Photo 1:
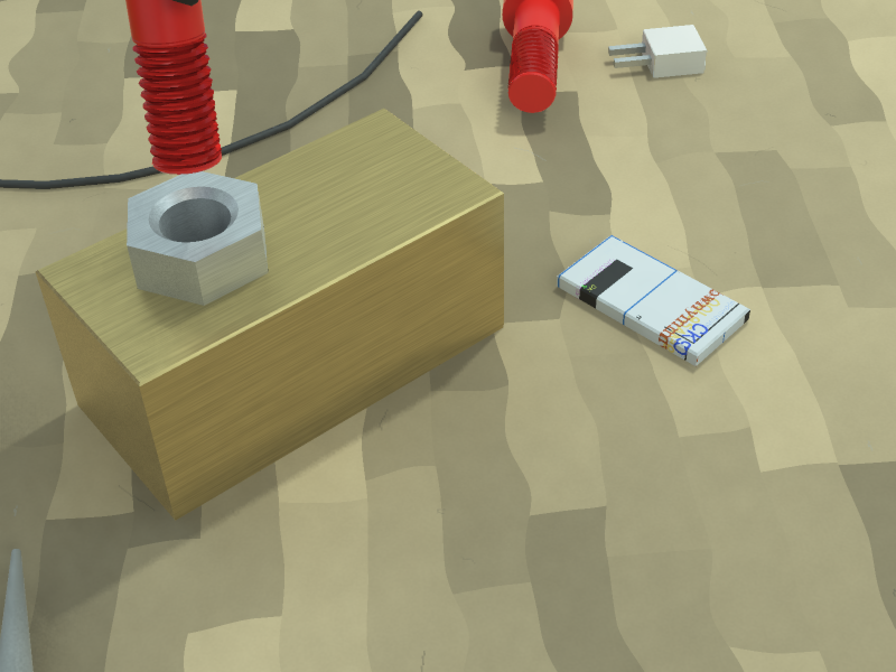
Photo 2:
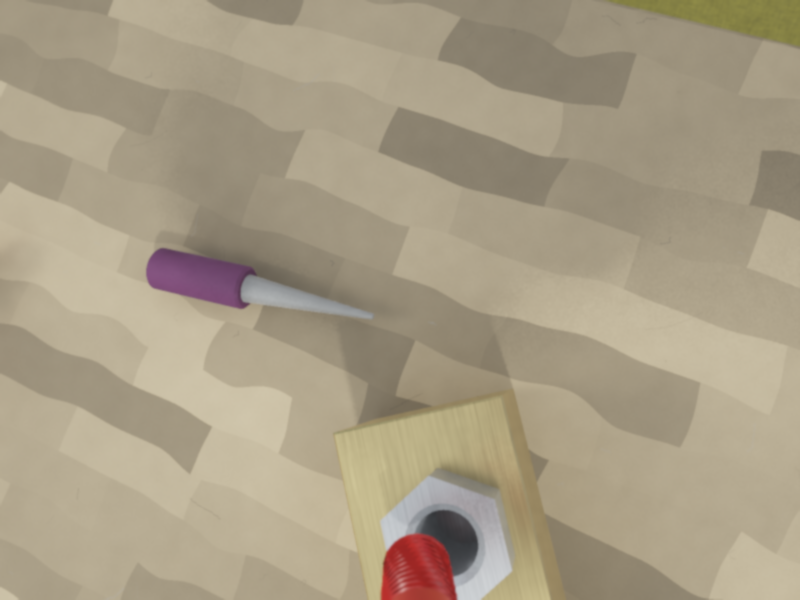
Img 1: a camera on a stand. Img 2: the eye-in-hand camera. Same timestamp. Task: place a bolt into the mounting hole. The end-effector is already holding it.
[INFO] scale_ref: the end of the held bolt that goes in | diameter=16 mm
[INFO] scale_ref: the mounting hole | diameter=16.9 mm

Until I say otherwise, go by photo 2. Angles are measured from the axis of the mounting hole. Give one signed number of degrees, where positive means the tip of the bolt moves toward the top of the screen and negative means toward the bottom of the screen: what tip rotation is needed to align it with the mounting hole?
-5
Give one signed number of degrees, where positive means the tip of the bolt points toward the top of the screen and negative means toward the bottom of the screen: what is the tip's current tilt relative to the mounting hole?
5
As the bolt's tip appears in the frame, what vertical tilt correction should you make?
Tip tilted down
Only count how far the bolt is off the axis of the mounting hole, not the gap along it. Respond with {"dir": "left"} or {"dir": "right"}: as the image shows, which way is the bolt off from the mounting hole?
{"dir": "left"}
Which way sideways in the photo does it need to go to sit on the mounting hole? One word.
right
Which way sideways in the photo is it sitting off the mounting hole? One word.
left
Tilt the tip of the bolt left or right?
Right
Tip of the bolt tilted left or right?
Left
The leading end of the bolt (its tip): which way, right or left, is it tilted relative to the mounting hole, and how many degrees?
Left, 14°
